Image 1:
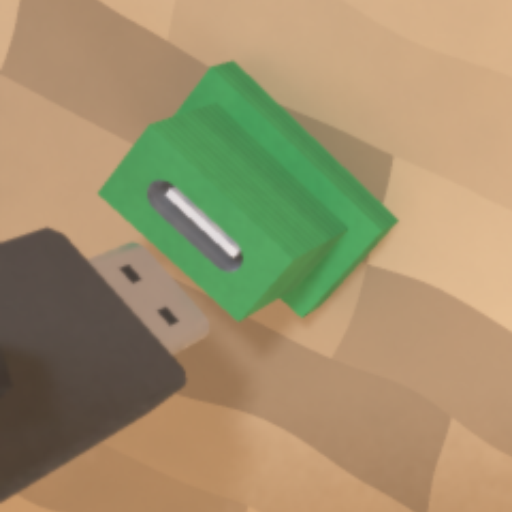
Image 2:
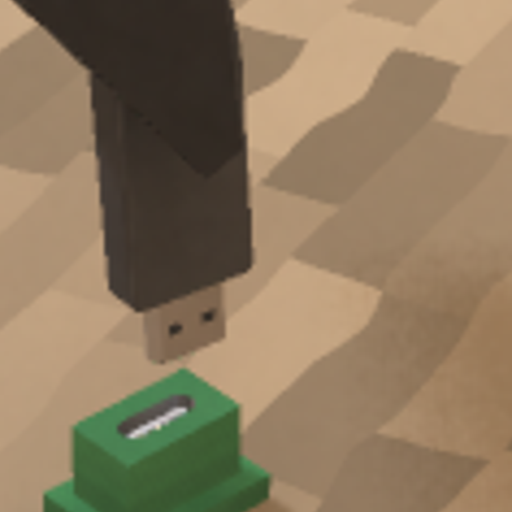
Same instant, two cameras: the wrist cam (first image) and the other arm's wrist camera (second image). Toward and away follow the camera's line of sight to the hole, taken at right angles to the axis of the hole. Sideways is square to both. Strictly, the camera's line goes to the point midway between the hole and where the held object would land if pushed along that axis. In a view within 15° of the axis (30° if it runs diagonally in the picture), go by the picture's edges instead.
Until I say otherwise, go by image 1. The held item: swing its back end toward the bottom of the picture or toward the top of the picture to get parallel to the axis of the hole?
down

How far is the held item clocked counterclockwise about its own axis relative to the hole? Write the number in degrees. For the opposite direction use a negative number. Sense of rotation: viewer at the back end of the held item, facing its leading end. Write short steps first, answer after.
Across its leading end, its midline runs from (126, 244) to (206, 335)
Matched to the hole, that would run from (121, 249) to (211, 330)
So it's rolled about 8° clockwise
Final answer: -8

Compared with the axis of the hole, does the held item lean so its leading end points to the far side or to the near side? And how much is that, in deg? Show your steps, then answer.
If it were straight, the held item would be seen about 43° from end-on
It's seen about 38° from end-on
Its back end leans 43 - 38 = 5° to the near side, so its leading end points to the far side
Final answer: far side, 5 degrees

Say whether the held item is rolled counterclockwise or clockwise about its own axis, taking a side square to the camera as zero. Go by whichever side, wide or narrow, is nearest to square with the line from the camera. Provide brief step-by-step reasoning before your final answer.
Across its leading end, its midline runs from (126, 244) to (206, 335)
Square to the camera, that would run from (134, 240) to (198, 340)
So it's rolled about 10° counterclockwise
Final answer: counterclockwise

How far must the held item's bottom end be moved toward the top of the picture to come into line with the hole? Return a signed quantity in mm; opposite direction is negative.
3.2

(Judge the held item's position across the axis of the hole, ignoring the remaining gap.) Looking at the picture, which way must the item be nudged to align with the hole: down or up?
Up
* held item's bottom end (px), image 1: (166, 290)
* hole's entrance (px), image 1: (195, 226)
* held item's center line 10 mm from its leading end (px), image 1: (71, 335)
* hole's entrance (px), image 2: (156, 415)
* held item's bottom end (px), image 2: (186, 348)
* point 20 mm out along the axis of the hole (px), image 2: (154, 234)
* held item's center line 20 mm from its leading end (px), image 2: (172, 153)
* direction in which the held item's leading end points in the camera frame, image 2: [0.07, 0.84, 0.54]
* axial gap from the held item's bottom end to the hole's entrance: 6.5 mm
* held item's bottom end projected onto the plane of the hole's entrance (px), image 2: (186, 405)
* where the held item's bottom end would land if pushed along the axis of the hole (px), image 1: (223, 261)
